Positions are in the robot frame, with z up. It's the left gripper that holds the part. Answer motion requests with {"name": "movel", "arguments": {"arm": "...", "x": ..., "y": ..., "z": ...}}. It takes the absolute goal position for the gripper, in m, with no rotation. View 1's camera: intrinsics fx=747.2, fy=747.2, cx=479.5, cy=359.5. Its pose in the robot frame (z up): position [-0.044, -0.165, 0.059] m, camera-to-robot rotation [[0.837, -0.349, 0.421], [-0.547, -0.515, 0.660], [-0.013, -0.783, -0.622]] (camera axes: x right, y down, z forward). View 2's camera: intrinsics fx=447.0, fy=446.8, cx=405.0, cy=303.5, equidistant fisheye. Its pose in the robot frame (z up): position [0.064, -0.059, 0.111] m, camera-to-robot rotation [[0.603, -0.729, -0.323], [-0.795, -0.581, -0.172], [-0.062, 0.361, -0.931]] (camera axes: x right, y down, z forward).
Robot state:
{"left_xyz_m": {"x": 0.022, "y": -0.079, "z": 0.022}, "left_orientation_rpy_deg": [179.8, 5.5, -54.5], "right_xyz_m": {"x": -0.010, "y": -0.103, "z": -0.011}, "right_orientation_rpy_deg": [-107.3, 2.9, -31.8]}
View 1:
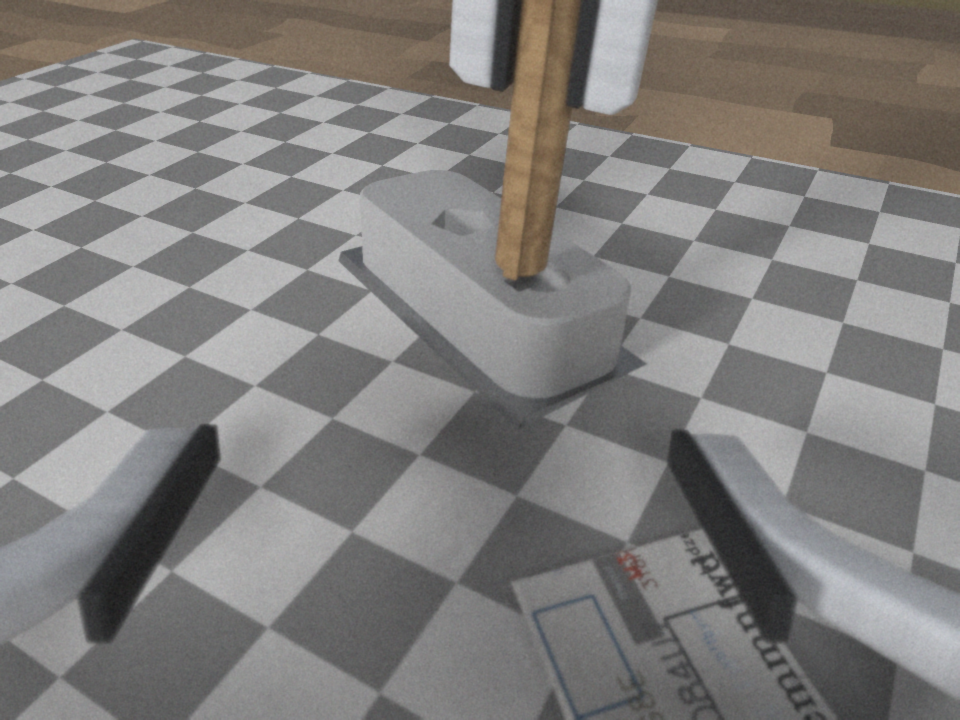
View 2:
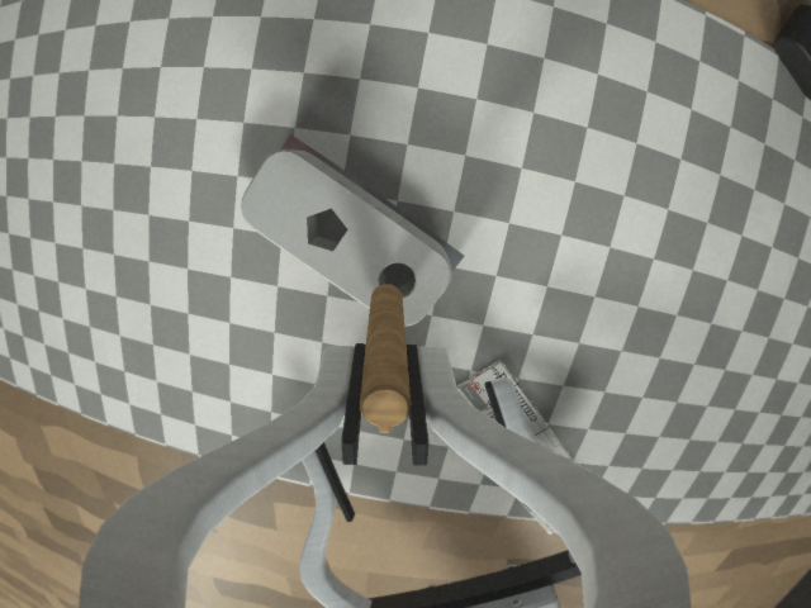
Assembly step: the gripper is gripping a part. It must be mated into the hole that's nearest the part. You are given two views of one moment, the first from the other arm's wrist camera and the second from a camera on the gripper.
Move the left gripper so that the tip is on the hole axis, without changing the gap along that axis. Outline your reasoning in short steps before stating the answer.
Now at {"x": 0.022, "y": -0.079, "z": 0.022}
Move by {"x": 0.005, "y": 0.000, "z": 0.000}
x: 0.022 + 0.005 = 0.027
y: -0.079 + 0.000 = -0.079
z: 0.022 + 0.000 = 0.022
Final answer: {"name": "movel", "arguments": {"arm": "left", "x": 0.027, "y": -0.079, "z": 0.022}}
